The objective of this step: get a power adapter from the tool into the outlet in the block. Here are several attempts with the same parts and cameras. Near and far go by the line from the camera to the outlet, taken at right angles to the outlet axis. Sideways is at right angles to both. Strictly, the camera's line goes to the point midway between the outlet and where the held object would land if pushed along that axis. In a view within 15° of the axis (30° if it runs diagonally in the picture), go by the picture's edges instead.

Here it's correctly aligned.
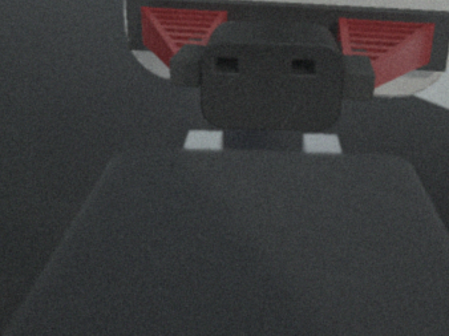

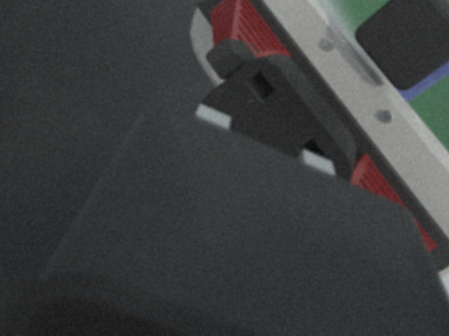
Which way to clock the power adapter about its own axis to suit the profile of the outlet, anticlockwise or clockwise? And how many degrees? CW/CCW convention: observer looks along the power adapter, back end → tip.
22° clockwise

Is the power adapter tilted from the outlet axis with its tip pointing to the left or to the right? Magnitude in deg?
13° left

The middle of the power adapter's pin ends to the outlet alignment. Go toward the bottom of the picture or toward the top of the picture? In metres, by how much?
0.0018 m down

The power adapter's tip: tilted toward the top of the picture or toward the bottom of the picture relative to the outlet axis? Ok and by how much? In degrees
18° up
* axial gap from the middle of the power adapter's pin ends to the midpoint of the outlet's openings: 0.0272 m

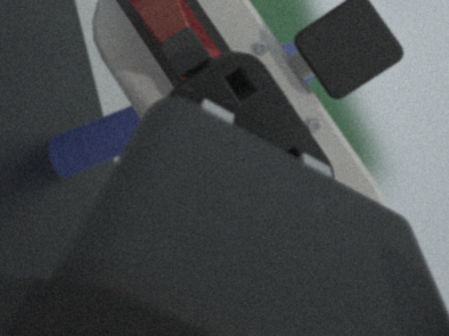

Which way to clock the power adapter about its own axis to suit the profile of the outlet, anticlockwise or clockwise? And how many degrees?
26° clockwise

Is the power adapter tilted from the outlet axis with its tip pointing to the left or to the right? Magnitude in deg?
9° right

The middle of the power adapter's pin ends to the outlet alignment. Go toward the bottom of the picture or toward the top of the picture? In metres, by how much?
0.0005 m up

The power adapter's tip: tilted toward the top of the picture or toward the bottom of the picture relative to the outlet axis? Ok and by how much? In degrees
20° up

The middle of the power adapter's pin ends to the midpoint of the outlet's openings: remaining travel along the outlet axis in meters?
Hard to tell from nearly end-on: roughly 0.0110 to 0.0220 m. A look from the side would settle it.

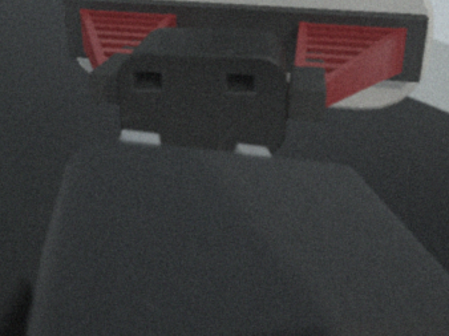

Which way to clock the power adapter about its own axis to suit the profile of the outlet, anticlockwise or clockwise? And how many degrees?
18° anticlockwise

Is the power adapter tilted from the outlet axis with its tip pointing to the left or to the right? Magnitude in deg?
19° left

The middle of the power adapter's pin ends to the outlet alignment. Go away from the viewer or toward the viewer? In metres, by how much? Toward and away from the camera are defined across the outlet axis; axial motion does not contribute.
0.0018 m toward

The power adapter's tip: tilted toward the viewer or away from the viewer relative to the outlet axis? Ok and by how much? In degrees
8° away
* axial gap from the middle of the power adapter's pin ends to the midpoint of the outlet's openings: 0.0212 m

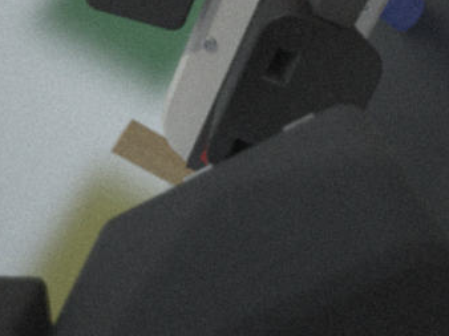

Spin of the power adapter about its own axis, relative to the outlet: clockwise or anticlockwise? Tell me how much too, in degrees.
39° clockwise

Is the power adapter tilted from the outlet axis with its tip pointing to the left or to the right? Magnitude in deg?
1° left

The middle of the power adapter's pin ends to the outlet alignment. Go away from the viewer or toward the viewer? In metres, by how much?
0.0056 m toward

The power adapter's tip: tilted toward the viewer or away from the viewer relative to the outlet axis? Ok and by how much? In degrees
2° away
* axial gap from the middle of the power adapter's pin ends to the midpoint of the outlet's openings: 0.0065 m

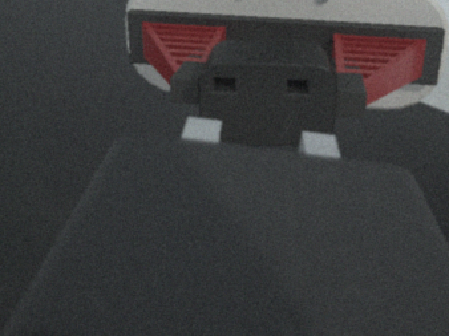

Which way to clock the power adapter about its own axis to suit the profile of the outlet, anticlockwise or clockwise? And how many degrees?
7° anticlockwise

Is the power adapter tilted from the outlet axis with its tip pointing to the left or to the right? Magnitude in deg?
1° left

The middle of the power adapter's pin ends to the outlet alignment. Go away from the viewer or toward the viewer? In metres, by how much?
0.0090 m away

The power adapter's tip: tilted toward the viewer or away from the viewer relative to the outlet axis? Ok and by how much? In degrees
2° toward
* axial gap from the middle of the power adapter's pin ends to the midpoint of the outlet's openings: 0.0399 m
